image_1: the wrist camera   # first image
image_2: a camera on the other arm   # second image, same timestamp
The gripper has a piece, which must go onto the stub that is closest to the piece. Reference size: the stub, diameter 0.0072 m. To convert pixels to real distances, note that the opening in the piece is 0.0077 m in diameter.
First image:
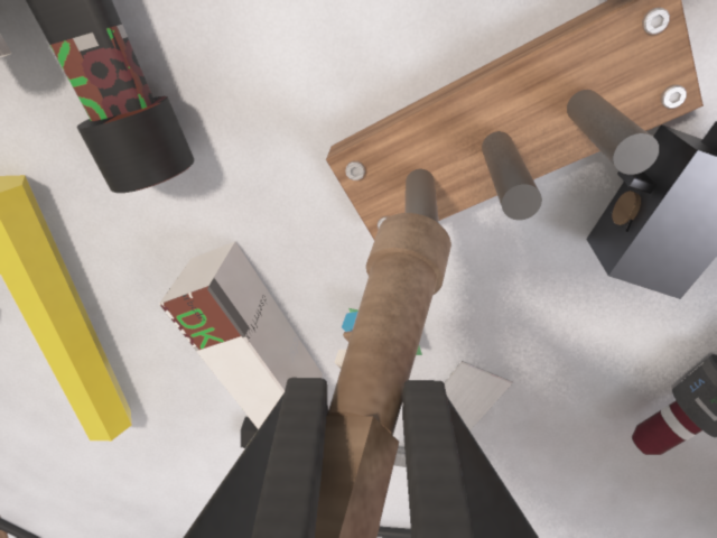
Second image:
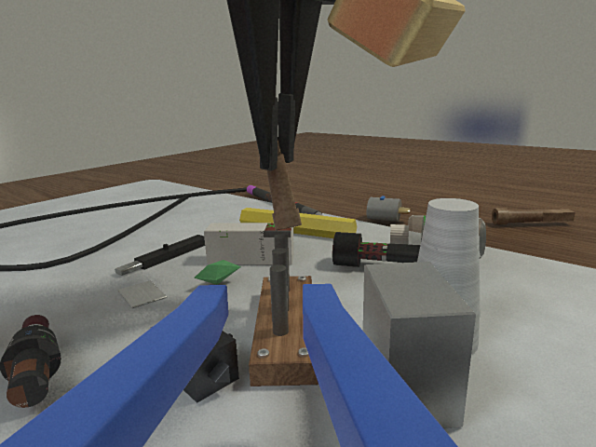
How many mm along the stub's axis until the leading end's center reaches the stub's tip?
4.5 mm

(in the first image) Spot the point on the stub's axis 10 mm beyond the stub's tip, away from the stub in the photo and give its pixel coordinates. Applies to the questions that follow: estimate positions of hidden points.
(423, 272)

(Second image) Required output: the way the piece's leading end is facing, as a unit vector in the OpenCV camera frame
[0.20, 0.98, -0.02]

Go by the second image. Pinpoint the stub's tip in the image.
(281, 236)

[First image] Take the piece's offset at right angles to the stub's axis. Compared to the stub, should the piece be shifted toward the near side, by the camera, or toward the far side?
Toward the far side, 3.8 mm.

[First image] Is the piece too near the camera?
Yes

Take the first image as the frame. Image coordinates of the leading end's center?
(414, 239)

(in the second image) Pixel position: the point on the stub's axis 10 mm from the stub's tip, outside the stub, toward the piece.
(280, 217)

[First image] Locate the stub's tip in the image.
(422, 244)

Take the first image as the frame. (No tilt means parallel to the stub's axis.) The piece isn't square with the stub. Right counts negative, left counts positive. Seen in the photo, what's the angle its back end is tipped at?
13°

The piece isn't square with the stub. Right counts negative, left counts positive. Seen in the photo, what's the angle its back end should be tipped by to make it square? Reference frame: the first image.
-13°

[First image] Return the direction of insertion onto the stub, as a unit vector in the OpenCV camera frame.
[0.09, -0.54, 0.84]

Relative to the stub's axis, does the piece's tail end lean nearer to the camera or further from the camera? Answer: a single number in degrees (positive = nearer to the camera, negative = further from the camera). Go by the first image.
-17

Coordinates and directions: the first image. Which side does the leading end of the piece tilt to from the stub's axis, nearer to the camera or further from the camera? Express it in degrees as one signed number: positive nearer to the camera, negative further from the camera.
17

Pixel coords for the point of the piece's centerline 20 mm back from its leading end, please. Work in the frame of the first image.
(388, 328)

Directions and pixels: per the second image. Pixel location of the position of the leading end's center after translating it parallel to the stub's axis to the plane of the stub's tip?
(288, 236)

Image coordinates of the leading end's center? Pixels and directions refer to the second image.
(288, 227)

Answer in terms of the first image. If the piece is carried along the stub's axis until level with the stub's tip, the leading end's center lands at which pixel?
(414, 227)

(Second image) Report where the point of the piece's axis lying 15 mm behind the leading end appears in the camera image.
(282, 199)
